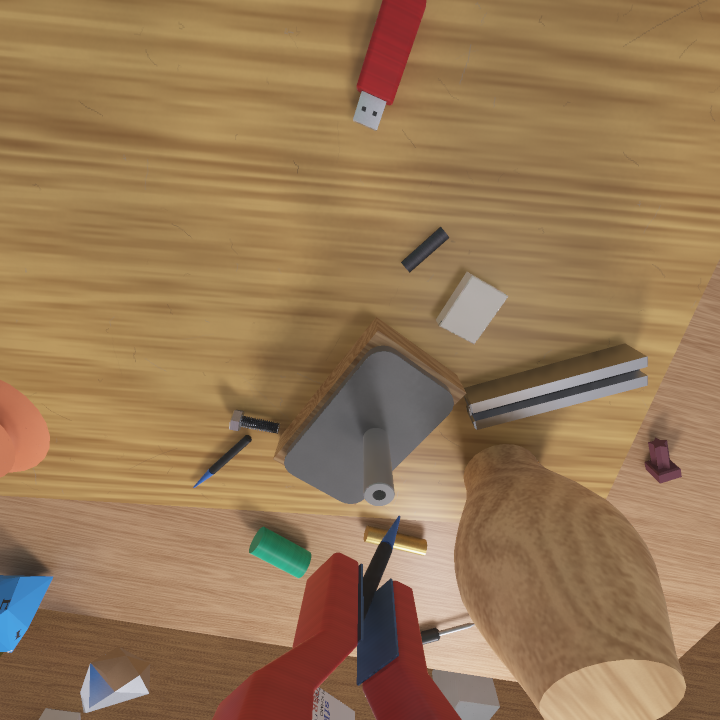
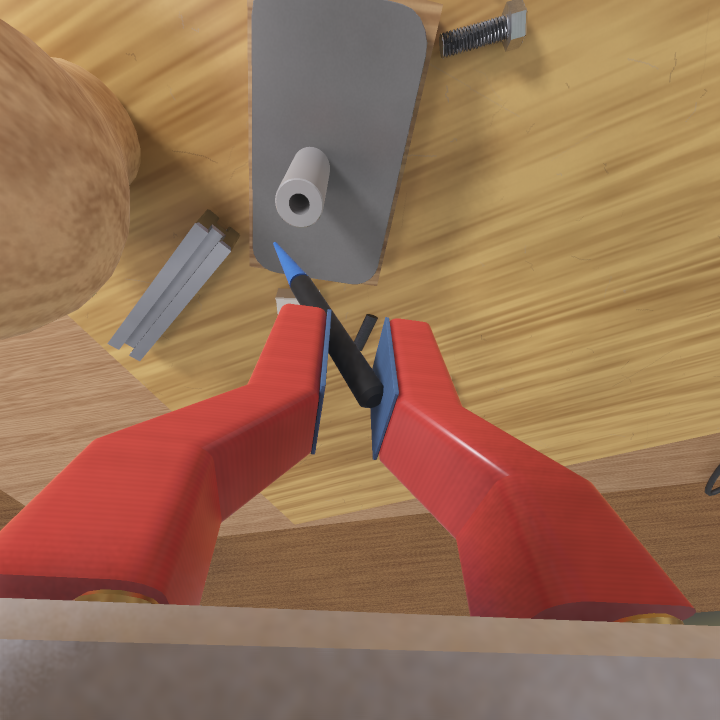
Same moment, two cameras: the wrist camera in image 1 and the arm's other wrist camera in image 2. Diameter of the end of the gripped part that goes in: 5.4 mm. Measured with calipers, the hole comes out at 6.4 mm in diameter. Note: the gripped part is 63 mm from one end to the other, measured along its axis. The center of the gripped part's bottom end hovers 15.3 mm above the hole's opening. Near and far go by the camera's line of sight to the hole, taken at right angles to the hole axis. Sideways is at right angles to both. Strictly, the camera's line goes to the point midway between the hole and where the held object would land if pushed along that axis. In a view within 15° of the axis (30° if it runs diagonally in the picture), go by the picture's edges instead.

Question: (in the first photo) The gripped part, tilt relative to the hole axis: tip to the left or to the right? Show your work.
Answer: Tip at (399, 516)
30 mm back along its center line: (379, 561)
If it were straight, that would be at (407, 583)
The difference has a component of 25.6 px to the left
At about 2.79 px/mm, that's 25.6 / 2.79 = 9.2 mm
Its back end leans asin(9.2 / 30) = 18° that way, so its tip points to the right
Final answer: right
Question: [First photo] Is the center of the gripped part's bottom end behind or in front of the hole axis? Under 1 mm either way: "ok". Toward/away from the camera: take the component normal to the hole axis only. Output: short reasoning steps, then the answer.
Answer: The first photo: tip at (399, 516), hole at (379, 495)
The second photo: tip at (275, 243), hole at (299, 204)
Let g be the gap along the axis, d the offset away from the first photo's camera, and s the offset to the right in the first photo
s ≈ 8.2 mm
In the first photo it looks 9.2 mm out along the axis: 0.7 g + 0.71 d - 0.02 s = 9.2
In the second photo it looks 12.5 mm out along the axis: 0.33 g - 0.52 d + 0.79 s = 12.5
Solving: g = 15.3 mm, d = -1.9 mm
Final answer: in front
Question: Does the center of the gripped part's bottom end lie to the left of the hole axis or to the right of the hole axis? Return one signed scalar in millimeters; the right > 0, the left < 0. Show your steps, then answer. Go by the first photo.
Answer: Tip at (399, 516), hole at (379, 495)
Gap along the axis ≈ 15.3 mm
Pushed straight in, it lands at (396, 490)
Its miss has a component of 17.4 px to the right
Scale that way ≈ 2.12 px/mm
Offset = 17.4 / 2.12 = 8.2 mm
Final answer: 8.2
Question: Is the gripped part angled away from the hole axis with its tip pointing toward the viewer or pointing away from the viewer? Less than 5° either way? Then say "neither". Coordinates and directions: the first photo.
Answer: away
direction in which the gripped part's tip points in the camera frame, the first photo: [0.33, -0.14, 0.93]
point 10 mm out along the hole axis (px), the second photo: (295, 215)
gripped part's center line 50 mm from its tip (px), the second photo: (345, 355)
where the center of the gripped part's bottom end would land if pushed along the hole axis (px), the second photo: (282, 224)
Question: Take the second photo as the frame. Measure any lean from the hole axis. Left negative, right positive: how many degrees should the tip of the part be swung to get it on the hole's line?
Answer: 24°
